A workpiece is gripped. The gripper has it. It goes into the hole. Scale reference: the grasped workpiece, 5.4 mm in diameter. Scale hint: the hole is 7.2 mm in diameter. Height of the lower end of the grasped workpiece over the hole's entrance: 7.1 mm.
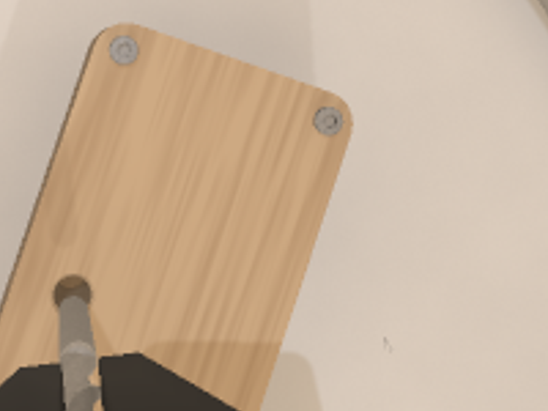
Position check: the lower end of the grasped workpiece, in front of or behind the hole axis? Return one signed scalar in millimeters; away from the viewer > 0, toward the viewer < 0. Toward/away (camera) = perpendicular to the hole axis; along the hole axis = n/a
+0.7
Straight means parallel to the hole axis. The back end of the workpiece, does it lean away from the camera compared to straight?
No
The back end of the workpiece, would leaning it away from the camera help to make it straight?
Yes
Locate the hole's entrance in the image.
[72, 295]
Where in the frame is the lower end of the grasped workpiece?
[73, 310]
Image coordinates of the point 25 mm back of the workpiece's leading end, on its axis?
[76, 346]
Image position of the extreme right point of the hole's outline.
[91, 293]
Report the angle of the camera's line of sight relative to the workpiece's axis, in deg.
12
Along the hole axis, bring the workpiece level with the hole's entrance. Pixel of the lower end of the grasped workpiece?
[72, 299]
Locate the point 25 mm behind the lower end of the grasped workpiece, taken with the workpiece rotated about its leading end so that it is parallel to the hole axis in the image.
[77, 360]
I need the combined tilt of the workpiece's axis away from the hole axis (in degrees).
5
